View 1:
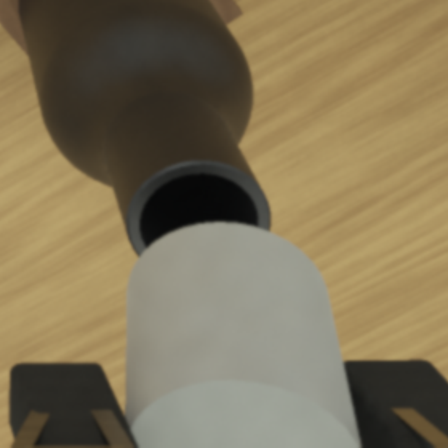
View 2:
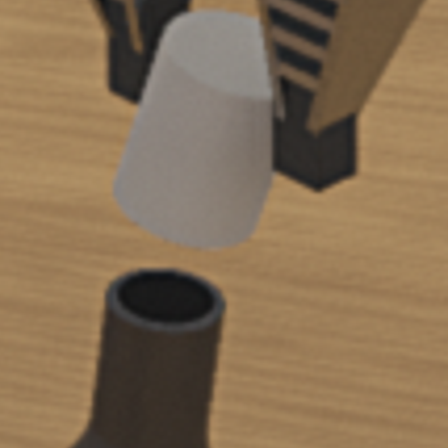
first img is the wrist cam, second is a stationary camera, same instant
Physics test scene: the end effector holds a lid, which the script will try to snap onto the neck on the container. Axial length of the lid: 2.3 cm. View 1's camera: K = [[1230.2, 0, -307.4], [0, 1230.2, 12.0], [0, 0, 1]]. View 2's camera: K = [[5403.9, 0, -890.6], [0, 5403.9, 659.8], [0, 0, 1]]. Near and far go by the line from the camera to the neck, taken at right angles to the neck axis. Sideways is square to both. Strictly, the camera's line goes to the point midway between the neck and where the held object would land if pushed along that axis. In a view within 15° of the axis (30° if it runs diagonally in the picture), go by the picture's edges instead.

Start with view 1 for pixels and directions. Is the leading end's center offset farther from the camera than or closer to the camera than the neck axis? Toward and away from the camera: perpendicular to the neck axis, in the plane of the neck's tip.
Farther
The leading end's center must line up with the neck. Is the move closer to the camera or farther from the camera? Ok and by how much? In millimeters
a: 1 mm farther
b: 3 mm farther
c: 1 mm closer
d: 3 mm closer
c
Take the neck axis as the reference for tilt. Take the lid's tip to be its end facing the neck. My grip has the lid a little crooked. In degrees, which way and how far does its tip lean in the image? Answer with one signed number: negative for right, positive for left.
-10°
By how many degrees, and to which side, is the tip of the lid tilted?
10° to the right
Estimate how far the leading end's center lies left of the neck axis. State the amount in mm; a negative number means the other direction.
0
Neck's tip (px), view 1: (198, 223)
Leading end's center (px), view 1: (225, 299)
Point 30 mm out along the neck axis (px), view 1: (271, 396)
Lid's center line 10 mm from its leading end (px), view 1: (231, 366)
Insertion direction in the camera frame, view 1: [0.17, -0.34, 0.93]
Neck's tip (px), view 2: (165, 297)
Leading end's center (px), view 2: (184, 205)
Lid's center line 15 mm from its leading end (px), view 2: (219, 106)
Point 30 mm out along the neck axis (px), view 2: (193, 89)
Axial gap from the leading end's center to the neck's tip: 13 mm
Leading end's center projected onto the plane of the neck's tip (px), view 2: (172, 295)
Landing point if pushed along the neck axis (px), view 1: (197, 232)
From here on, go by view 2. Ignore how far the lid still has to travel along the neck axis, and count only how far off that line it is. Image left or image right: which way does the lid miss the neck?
Image right
